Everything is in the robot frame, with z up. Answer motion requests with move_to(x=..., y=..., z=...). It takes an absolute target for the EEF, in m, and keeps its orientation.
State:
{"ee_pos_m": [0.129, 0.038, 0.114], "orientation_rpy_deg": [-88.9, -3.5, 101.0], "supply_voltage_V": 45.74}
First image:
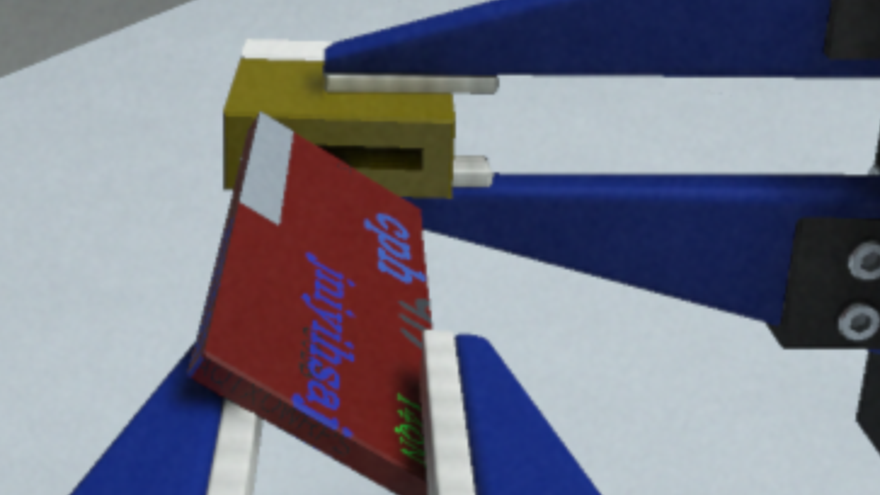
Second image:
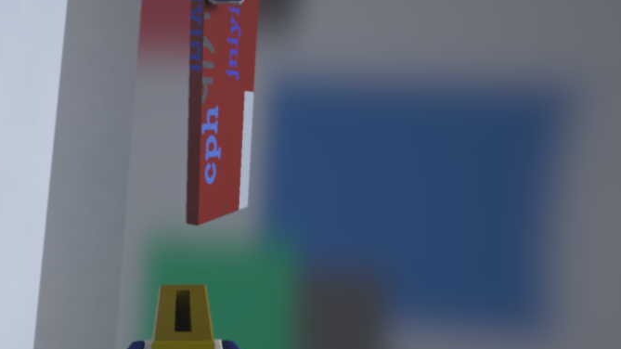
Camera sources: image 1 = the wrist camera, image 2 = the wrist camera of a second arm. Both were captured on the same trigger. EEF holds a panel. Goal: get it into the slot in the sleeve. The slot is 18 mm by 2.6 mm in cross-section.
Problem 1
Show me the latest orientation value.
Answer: [-88.9, -3.5, 101.0]
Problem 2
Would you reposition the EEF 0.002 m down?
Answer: move_to(x=0.129, y=0.038, z=0.112)
